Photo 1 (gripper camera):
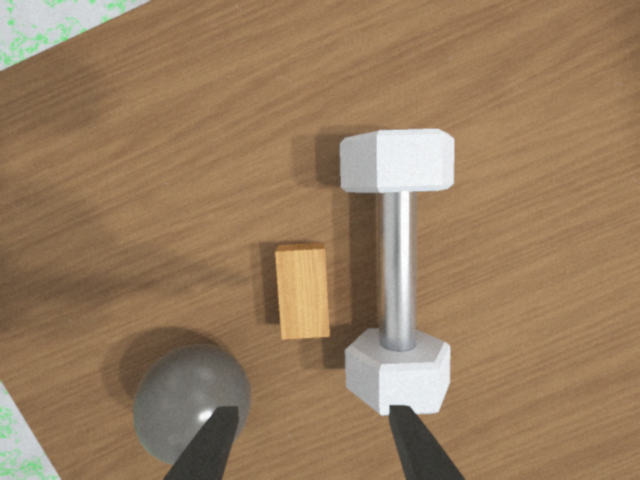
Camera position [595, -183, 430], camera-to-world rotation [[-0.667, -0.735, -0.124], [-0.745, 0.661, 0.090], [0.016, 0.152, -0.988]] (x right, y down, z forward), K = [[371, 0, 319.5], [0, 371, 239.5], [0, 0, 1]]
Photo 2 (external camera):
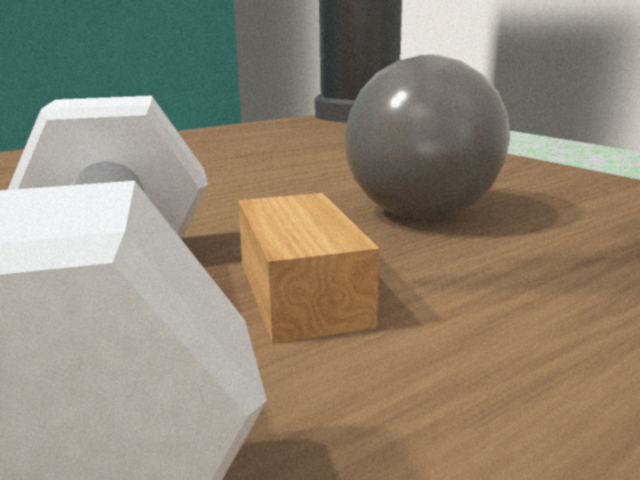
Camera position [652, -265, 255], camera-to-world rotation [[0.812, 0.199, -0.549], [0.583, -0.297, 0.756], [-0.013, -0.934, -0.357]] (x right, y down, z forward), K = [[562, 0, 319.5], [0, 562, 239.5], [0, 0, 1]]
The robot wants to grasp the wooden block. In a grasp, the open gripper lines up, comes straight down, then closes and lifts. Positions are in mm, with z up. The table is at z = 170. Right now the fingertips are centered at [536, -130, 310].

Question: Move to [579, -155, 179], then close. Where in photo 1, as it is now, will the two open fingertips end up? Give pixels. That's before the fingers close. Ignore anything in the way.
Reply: [260, 229] and [338, 229]

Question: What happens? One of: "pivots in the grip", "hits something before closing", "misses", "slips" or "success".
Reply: misses

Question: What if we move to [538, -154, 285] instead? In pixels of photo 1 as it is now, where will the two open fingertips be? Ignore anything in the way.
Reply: [290, 335] and [418, 335]

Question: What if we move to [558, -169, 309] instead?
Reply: [278, 292] and [434, 292]

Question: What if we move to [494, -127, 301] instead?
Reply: [312, 474] and [446, 473]

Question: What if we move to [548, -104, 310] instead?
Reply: [162, 434] and [312, 433]

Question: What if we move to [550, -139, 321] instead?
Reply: [222, 385] and [389, 384]

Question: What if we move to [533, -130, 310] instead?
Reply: [244, 419] and [394, 417]
